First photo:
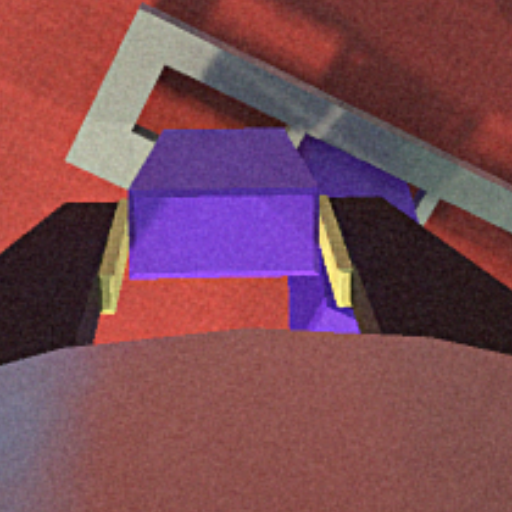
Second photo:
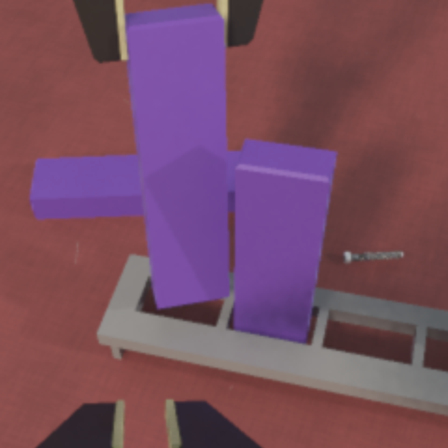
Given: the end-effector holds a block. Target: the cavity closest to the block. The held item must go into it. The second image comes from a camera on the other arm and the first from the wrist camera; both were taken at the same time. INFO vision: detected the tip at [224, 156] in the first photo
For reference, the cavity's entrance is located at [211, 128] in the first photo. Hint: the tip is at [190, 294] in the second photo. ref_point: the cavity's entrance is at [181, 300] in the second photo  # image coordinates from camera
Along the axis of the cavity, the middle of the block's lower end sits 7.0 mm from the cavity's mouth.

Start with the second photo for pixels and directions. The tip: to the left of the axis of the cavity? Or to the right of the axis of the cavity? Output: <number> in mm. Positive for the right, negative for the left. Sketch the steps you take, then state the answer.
Tip at [190, 294], cavity at [181, 300]
Gap along the axis ≈ 7.0 mm
Pushed straight in, it lands at [191, 306]
Its miss has a component of 9.5 px to the right
Scale that way ≈ 2.88 px/mm
Offset = 9.5 / 2.88 = 3.3 mm
Final answer: 3.3
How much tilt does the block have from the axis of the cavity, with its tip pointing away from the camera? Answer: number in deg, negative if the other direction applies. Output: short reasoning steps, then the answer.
Tip at [190, 294]
50 mm back along its center line: [181, 157]
If it were straight, that would be at [181, 182]
The difference has a component of 29.0 px further from the camera
At about 2.44 px/mm, that's 29.0 / 2.44 = 11.9 mm
Its rear end leans asin(11.9 / 50) = 14° that way, so its tip points nearer to the camera
Final answer: -14
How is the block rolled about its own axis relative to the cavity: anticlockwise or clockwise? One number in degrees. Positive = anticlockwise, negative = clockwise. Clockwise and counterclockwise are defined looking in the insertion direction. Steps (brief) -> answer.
Across its tip, its midline runs from [157, 299] to [223, 289]
Matched to the cavity, that would run from [159, 290] to [222, 298]
So it's rolled about 27° anticlockwise
Final answer: 27
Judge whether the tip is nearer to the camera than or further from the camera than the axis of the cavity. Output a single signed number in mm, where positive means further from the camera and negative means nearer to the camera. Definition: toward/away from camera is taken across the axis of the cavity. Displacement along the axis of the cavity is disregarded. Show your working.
The second photo: tip at [190, 294], cavity at [181, 300]
The first photo: tip at [224, 156], cavity at [211, 128]
Let g be the gap along the axis, d the offset away from the second photo's camera, and s the offset to the right in the second photo
s ≈ 3.3 mm
In the second photo it looks 1.8 mm out along the axis: 0.61 g + 0.79 d - 0.01 s = 1.8
In the first photo it looks 5.1 mm out along the axis: 0.32 g - 0.95 d - 0.03 s = 5.1
Solving: g = 7.0 mm, d = -3.1 mm
Final answer: -3.1
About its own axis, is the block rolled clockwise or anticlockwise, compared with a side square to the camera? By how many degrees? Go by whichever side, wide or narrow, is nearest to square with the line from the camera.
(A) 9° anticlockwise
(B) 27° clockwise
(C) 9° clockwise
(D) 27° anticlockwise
A
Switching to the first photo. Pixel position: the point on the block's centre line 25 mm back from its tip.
[224, 171]
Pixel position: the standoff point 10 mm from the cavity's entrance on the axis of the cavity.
[209, 144]
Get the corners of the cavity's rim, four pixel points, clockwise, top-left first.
[164, 64], [291, 125], [256, 191], [131, 131]
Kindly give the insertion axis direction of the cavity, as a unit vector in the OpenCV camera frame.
[-0.02, -0.31, 0.95]
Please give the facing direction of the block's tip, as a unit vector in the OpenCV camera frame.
[-0.06, -0.08, 0.99]
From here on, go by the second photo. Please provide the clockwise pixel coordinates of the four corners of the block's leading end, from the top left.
[155, 291], [219, 280], [226, 297], [160, 308]
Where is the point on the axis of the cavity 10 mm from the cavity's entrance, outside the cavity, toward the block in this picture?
[179, 282]
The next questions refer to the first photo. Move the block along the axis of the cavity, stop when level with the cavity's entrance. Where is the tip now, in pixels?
[225, 144]
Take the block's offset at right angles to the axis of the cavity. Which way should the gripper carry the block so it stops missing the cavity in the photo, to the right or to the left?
It should carry it to the left.
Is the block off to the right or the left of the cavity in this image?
The right
